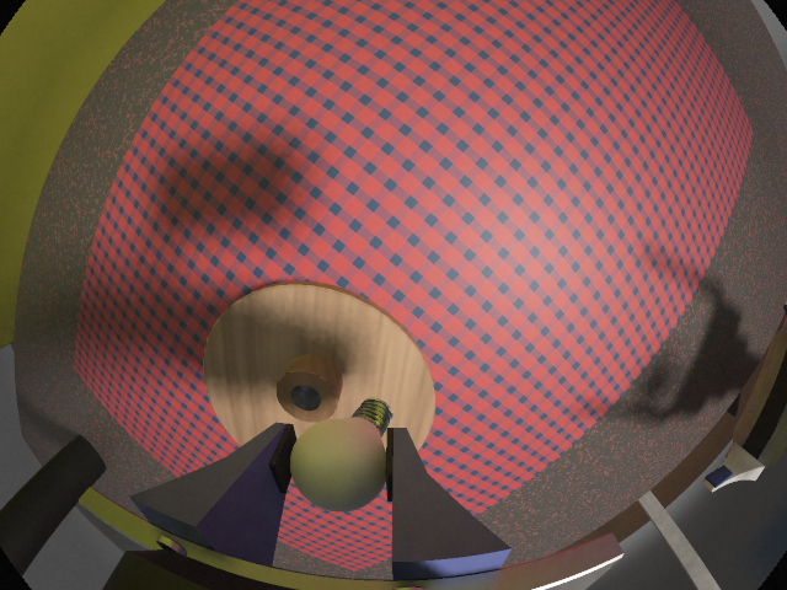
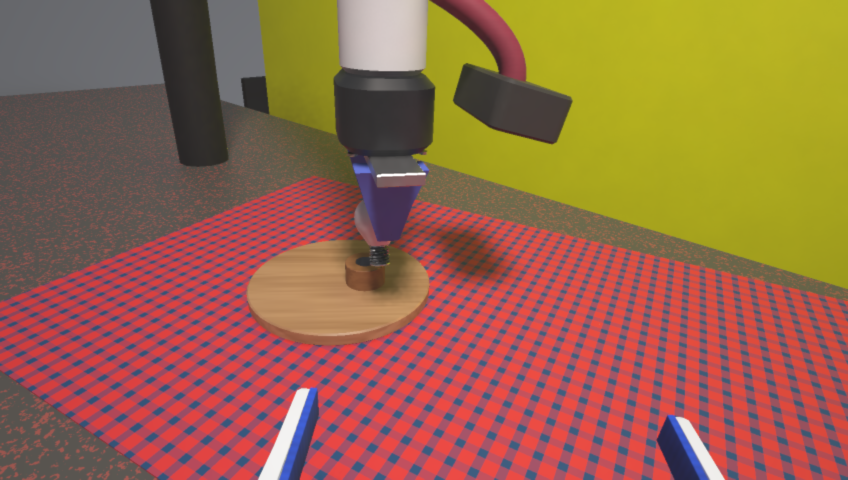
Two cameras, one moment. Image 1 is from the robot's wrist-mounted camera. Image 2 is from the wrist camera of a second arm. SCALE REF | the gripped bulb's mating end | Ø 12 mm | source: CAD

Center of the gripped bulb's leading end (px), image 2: [380, 264]
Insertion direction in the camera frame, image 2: [-0.04, 0.90, 0.43]
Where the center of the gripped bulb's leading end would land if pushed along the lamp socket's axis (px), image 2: [380, 284]
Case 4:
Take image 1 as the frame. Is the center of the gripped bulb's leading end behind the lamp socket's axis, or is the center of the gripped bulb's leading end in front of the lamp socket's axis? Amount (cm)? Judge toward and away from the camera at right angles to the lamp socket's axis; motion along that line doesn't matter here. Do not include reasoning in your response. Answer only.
In front, 1.46 cm
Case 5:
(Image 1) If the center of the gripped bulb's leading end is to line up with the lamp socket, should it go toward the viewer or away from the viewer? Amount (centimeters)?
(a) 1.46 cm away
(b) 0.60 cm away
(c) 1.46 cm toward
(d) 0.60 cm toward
a
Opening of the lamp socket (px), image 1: [305, 398]
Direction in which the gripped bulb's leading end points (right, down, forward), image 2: [0.04, 0.99, 0.12]
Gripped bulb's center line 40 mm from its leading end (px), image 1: [316, 496]
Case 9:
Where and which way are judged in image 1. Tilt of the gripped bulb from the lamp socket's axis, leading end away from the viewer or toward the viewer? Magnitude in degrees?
Toward, 6°
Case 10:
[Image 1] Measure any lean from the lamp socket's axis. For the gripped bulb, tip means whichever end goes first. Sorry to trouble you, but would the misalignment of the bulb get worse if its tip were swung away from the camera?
No
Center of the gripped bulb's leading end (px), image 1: [377, 411]
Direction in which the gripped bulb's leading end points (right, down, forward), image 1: [0.33, -0.23, 0.91]
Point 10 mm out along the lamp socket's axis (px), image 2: [364, 247]
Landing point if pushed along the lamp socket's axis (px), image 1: [379, 389]
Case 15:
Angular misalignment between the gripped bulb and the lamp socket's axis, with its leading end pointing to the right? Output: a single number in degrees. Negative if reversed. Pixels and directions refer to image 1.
18
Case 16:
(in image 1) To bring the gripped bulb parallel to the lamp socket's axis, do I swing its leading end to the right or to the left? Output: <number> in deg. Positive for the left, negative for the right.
18
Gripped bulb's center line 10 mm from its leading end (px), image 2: [379, 247]
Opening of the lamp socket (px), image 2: [365, 261]
